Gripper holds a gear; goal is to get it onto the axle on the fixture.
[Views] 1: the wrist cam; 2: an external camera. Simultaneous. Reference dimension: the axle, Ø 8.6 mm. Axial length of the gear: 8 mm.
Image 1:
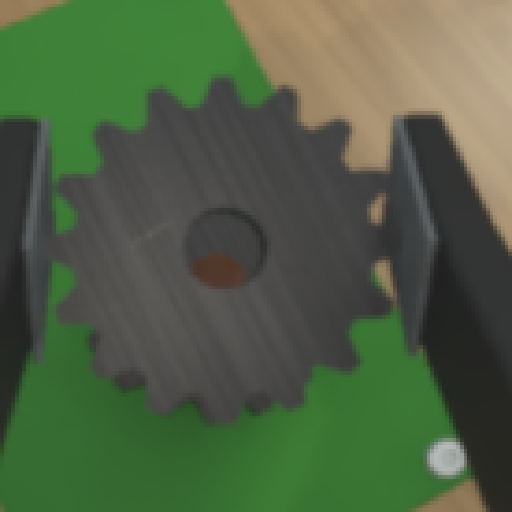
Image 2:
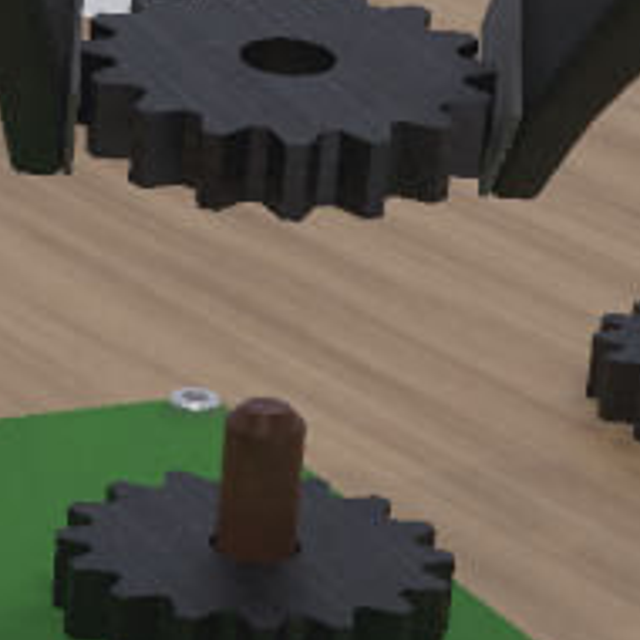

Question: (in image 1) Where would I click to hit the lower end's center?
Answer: [221, 251]
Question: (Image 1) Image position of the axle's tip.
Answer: [217, 279]
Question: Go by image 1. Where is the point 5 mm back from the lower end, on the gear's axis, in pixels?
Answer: [223, 250]
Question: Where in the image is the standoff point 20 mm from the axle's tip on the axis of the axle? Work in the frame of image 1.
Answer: [224, 257]
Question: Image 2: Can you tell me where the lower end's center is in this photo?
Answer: [281, 130]
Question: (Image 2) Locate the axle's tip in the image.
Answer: [266, 405]
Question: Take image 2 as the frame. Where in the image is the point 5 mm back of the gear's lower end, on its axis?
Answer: [285, 85]
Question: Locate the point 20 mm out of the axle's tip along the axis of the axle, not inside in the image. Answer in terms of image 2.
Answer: [282, 225]
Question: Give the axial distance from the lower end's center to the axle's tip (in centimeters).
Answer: 3.1
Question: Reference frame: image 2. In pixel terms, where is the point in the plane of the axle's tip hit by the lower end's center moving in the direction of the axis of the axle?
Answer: [257, 409]
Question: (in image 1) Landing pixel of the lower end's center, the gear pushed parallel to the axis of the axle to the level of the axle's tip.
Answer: [210, 287]
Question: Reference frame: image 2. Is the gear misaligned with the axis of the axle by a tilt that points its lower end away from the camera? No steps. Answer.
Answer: yes
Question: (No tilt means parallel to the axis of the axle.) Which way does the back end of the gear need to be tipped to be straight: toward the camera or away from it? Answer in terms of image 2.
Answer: The back end needs to be tipped away from the camera.
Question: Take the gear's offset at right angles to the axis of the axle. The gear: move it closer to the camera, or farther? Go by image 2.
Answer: Farther
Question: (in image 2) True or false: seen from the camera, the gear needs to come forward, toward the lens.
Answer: False
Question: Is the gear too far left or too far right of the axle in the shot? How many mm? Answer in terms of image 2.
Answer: Left, 1 mm
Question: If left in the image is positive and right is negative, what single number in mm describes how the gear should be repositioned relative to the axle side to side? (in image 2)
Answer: -1 mm
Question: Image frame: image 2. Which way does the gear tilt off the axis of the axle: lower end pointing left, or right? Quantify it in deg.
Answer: 0 degrees
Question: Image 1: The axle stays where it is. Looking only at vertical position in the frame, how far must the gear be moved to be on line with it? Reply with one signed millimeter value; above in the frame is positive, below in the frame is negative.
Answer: +1 mm
